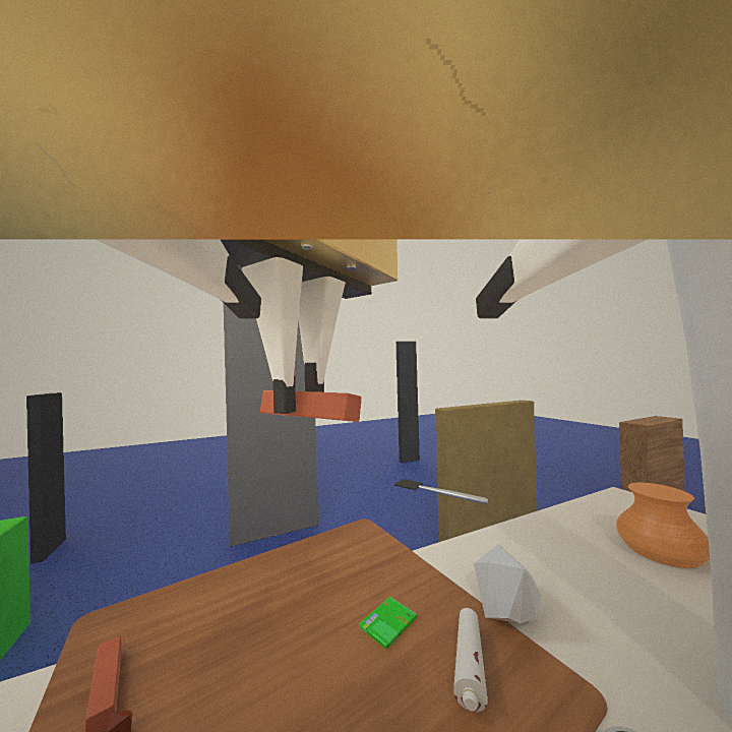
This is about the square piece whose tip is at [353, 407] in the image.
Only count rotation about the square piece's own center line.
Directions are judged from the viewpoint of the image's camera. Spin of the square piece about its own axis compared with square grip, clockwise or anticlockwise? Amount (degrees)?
12.4 deg clockwise
